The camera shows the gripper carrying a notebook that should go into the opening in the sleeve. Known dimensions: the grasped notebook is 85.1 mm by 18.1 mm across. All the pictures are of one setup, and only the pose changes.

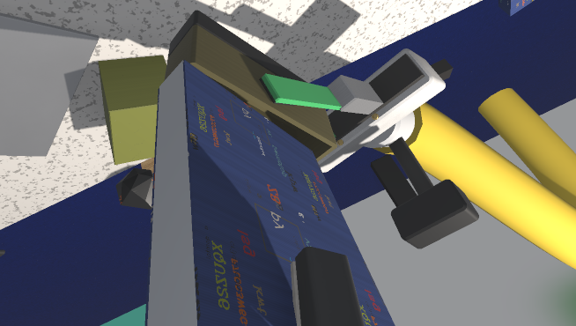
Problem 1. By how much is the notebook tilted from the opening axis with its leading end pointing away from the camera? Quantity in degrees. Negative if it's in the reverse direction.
8
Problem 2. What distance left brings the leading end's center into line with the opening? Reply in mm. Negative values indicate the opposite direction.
-6.7
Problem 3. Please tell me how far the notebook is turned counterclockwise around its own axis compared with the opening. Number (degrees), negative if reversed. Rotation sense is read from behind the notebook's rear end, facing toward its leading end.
-6
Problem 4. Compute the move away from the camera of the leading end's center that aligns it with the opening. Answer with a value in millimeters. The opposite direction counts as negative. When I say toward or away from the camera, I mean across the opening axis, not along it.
5.6
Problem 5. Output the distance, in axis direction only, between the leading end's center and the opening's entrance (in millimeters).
2.7 mm

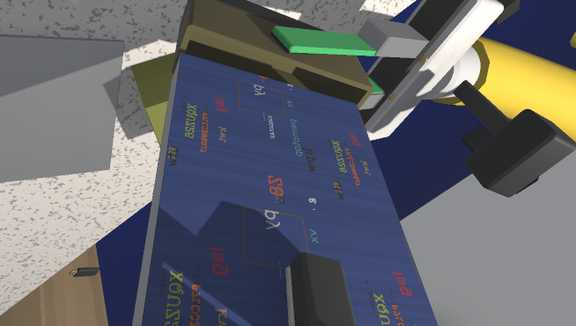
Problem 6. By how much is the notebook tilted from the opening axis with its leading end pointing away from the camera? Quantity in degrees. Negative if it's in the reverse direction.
-4
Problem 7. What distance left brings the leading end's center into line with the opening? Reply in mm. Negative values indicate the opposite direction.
-5.3
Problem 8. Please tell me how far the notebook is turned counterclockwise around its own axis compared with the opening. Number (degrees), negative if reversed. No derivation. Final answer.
1
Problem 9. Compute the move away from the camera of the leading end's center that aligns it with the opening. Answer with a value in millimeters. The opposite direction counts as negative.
-1.1
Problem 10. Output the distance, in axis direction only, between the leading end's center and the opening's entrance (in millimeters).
6.0 mm

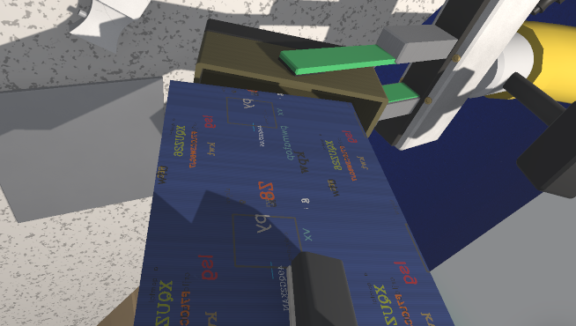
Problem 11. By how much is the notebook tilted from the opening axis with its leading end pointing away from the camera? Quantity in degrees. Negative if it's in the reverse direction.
-2
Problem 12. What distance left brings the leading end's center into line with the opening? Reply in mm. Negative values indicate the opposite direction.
-13.5
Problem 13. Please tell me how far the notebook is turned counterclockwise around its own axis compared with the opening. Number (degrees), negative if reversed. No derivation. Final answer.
0
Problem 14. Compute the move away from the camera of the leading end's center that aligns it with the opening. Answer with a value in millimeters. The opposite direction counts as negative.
4.0
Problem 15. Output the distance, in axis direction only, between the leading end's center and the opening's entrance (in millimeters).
5.8 mm

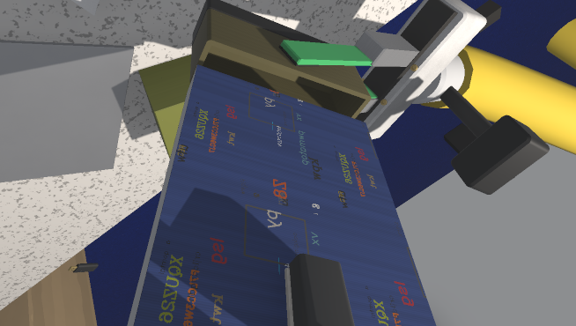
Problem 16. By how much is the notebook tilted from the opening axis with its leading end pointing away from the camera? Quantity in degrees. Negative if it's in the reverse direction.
4
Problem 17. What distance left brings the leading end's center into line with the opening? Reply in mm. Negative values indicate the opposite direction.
-5.2
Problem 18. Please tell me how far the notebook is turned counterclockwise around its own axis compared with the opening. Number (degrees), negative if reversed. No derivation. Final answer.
3
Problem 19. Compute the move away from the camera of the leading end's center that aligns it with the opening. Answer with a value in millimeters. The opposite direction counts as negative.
3.9
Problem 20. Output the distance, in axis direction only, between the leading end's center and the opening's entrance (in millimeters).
16.4 mm

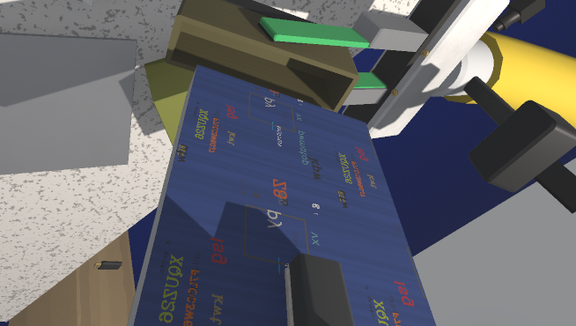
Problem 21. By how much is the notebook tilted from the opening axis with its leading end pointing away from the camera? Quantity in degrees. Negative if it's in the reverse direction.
0
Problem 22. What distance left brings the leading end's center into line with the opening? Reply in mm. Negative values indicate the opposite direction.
6.2
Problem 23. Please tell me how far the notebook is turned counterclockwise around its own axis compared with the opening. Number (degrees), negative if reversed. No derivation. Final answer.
-2
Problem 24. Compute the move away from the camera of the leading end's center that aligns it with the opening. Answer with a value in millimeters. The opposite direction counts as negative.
-11.3
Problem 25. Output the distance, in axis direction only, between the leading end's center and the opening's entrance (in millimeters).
17.1 mm

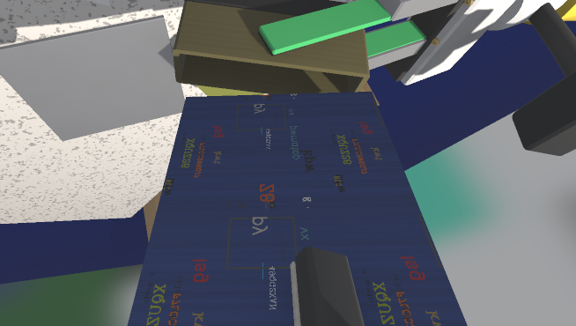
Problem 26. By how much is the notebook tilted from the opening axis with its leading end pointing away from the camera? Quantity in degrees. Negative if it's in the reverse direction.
20
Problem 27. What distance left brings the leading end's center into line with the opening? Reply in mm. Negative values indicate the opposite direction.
5.1
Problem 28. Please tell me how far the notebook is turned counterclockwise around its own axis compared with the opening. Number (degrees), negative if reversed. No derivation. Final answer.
10
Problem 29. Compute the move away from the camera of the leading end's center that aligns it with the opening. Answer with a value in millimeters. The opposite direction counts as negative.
-0.8
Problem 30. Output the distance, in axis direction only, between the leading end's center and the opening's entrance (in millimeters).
16.5 mm

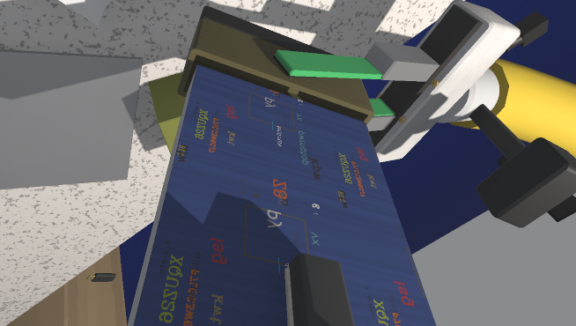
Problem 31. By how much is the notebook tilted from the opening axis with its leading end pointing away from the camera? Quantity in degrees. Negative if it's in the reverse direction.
0
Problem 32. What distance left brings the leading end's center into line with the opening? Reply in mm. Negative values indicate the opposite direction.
0.0
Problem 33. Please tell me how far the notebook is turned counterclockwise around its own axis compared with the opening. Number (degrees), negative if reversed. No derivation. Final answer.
0
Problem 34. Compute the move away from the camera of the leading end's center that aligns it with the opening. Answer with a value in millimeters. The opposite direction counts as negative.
0.0
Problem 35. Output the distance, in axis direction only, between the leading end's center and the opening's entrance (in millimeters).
3.7 mm

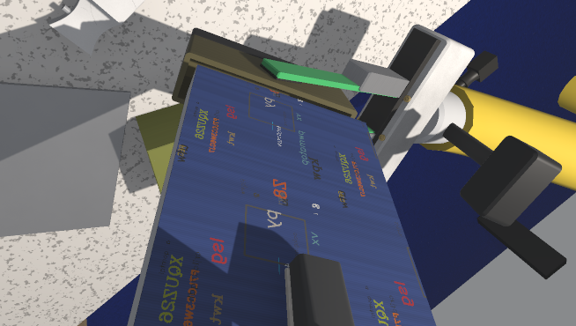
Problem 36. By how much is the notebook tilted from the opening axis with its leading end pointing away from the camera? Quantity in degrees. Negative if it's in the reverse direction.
-10
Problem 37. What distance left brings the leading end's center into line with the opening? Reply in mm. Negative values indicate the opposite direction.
4.9
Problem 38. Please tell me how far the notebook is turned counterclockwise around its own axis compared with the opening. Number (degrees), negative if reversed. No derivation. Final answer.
0
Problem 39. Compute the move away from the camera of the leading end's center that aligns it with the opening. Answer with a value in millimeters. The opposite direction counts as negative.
4.2
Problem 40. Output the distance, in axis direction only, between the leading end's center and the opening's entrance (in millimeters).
13.4 mm
